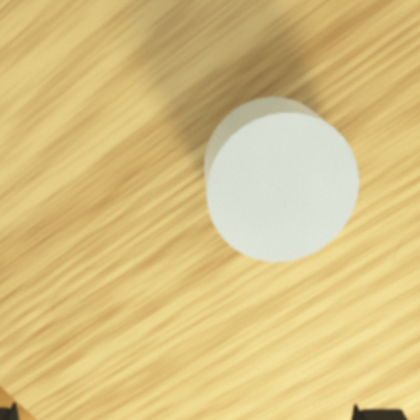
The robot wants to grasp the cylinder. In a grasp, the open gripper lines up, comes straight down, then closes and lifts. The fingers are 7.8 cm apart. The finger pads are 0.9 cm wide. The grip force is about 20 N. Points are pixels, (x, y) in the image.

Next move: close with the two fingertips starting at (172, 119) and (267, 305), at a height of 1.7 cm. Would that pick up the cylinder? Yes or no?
No
